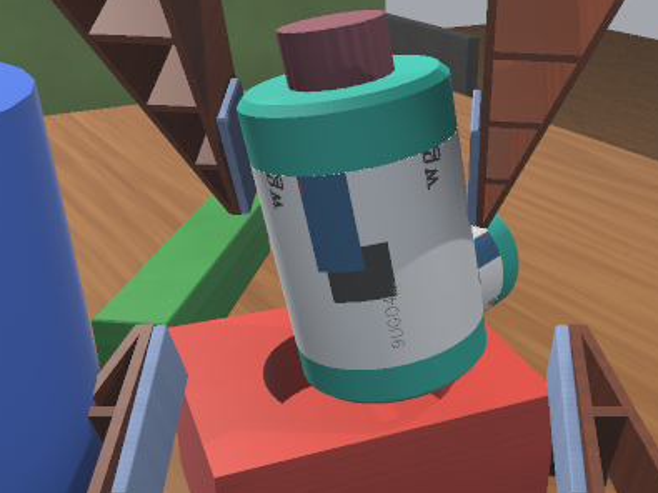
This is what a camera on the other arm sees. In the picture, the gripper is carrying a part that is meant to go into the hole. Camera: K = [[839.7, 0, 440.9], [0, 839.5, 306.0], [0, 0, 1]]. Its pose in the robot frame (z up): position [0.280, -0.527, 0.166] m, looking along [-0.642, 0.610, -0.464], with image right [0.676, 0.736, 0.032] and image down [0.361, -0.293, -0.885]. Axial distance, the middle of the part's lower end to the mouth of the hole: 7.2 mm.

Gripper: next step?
Swing the part's tail end 10 degrees right, pivoting on its lower end. Move the part 9.3 mm left and 6.9 mm away from the camera. Then slide it straight in.
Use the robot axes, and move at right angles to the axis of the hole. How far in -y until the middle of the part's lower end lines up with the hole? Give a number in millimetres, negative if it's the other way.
2.9
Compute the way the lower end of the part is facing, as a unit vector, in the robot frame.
[0.13, 0.12, -0.98]
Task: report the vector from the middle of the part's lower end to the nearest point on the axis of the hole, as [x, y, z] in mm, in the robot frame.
[-11.2, -2.9, 0.0]
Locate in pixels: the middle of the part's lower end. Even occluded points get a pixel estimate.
(396, 356)
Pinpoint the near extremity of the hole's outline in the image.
(359, 423)
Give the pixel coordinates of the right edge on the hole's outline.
(456, 365)
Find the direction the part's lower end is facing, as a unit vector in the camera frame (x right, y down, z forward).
[0.15, 0.88, 0.44]
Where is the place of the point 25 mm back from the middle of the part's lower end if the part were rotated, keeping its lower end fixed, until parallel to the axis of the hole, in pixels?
(397, 267)
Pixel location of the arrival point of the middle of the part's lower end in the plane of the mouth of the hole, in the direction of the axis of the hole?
(396, 380)
